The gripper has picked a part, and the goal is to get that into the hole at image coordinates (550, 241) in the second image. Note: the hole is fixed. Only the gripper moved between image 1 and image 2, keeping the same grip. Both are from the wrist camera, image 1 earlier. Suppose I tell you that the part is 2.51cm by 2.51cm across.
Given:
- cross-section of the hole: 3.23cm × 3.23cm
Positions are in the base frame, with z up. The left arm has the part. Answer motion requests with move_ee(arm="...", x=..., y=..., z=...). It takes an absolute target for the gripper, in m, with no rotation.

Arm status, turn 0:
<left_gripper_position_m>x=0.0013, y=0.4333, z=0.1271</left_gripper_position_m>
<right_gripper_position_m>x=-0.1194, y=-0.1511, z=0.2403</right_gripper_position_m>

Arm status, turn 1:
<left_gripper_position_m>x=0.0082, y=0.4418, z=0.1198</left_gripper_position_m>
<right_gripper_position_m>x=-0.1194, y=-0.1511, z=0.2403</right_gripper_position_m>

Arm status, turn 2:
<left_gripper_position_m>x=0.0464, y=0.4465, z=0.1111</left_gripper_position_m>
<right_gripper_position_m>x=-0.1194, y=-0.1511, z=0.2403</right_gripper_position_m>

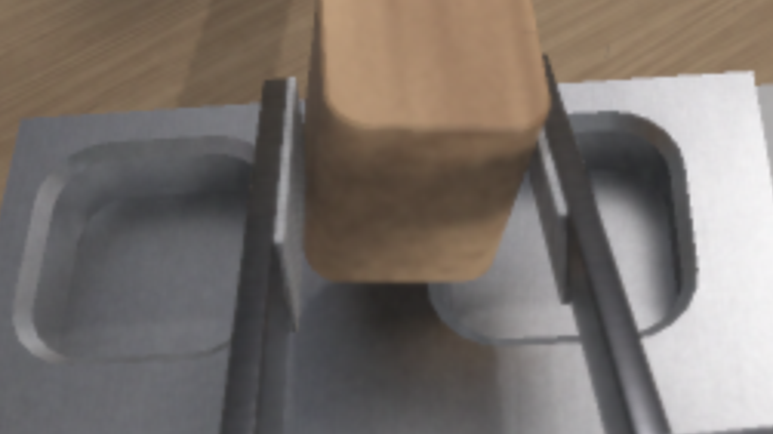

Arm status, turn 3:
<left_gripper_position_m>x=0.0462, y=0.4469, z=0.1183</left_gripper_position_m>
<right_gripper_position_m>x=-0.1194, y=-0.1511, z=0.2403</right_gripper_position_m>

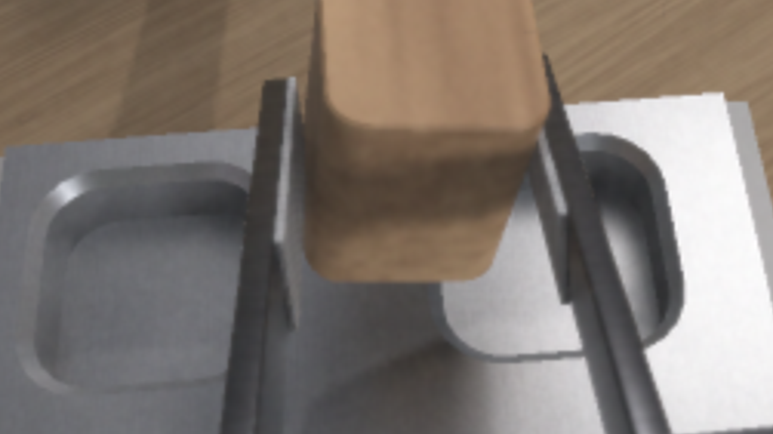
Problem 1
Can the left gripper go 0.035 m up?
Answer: move_ee(arm="left", x=0.0462, y=0.4469, z=0.1533)
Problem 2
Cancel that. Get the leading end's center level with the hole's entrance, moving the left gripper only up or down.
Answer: move_ee(arm="left", x=0.0462, y=0.4469, z=0.1034)
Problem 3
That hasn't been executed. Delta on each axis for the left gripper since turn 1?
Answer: x=0.0380, y=0.0051, z=-0.0015
